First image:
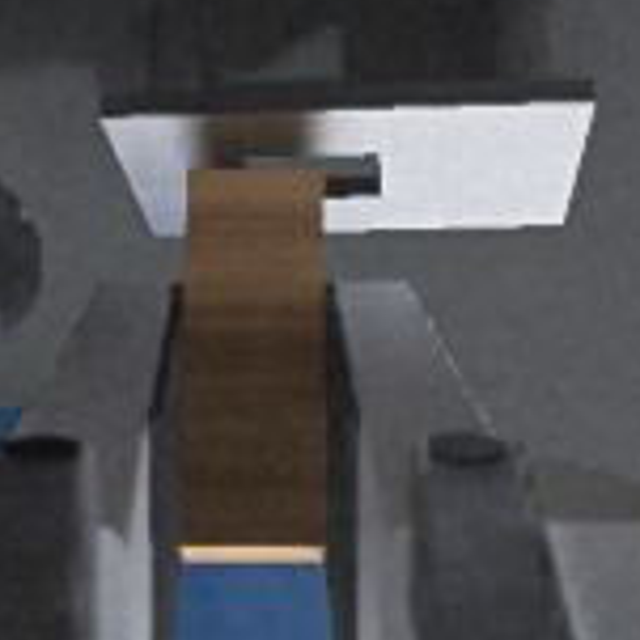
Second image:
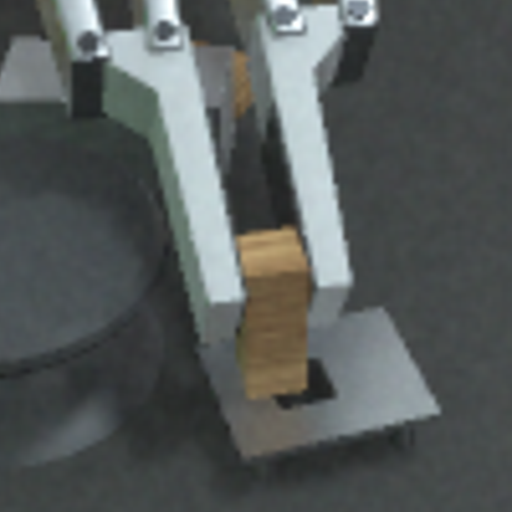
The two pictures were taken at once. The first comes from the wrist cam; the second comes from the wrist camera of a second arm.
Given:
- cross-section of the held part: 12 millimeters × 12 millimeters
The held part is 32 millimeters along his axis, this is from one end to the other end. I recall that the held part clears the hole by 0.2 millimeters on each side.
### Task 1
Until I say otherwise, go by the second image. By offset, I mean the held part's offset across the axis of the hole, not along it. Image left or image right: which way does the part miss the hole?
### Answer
Image left
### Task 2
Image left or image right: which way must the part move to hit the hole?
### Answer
Image right
